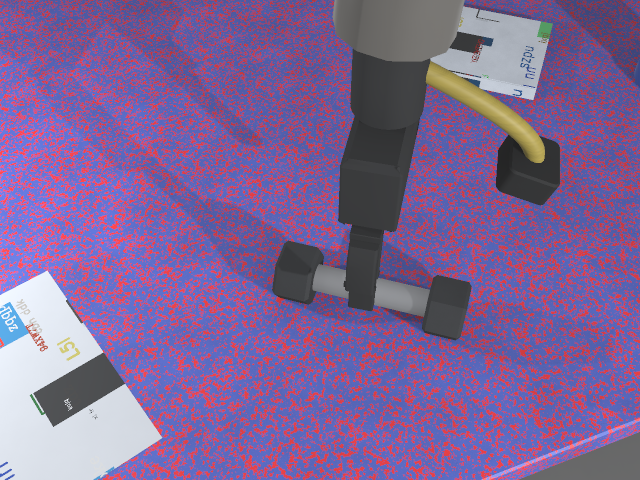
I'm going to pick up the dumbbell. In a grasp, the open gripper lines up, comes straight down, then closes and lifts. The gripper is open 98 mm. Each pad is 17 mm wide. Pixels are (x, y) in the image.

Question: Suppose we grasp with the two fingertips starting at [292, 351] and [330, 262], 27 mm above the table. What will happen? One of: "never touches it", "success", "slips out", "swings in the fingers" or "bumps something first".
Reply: bumps something first
